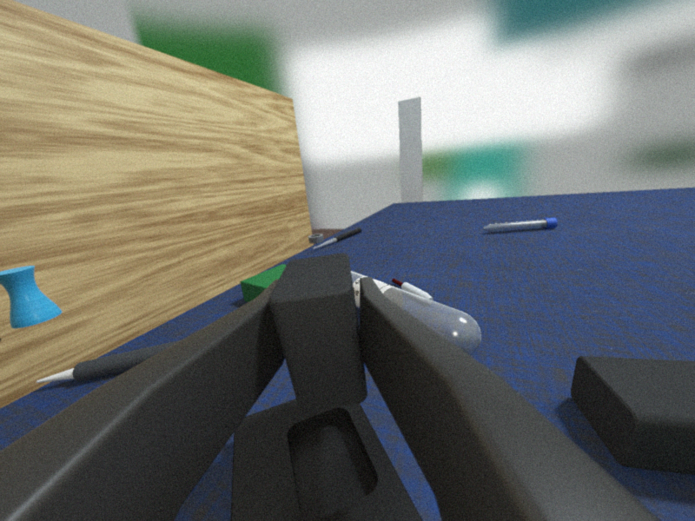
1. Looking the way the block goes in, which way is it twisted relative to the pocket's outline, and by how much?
Clockwise, 20°

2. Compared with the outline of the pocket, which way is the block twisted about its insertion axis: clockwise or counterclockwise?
It's twisted clockwise.

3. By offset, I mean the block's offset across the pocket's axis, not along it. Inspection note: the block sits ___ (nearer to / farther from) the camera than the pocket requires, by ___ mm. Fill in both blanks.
Farther from, 11.4 mm

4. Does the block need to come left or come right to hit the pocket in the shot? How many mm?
Left, 6.2 mm

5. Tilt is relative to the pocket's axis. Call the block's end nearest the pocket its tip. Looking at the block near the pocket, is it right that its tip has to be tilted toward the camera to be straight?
Yes

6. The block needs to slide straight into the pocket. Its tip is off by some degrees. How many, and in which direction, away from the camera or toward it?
2 degrees, away from the camera.

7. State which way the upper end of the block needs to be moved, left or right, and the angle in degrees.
Right, 3 degrees
